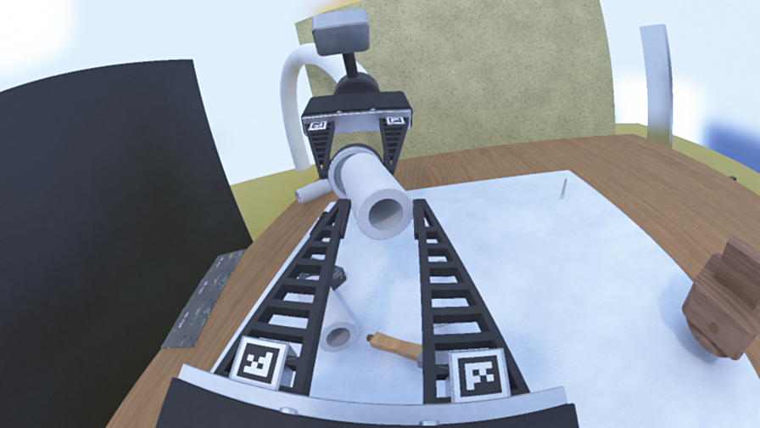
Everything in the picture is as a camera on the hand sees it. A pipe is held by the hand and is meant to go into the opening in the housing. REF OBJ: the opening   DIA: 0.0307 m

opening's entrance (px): [356, 176]
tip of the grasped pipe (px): [362, 173]
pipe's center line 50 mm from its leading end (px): [380, 205]
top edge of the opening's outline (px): [355, 153]
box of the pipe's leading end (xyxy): [340, 153, 382, 193]
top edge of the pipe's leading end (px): [362, 153]
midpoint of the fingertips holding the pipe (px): [381, 202]
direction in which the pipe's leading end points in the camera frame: [-0.24, -0.45, 0.86]
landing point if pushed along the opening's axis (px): [362, 171]
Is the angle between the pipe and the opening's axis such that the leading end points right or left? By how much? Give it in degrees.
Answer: left, 11 degrees
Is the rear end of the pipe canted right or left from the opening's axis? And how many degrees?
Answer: right, 11 degrees
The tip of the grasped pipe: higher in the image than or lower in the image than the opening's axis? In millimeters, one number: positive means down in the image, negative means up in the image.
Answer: -3
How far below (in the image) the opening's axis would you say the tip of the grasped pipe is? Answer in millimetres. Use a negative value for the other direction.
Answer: -3
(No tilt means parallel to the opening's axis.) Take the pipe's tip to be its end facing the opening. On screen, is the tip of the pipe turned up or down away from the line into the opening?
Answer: up
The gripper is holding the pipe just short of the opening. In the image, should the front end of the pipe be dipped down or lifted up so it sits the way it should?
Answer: down
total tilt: 13 degrees
